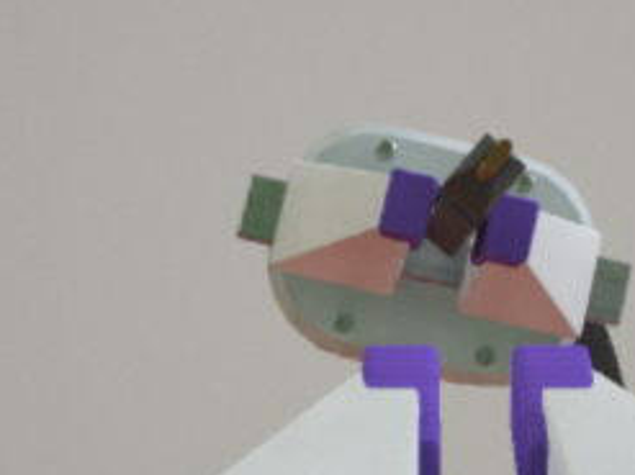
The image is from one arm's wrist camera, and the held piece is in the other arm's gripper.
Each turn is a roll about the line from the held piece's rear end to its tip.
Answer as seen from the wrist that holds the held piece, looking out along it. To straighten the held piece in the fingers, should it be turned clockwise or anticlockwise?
Clockwise
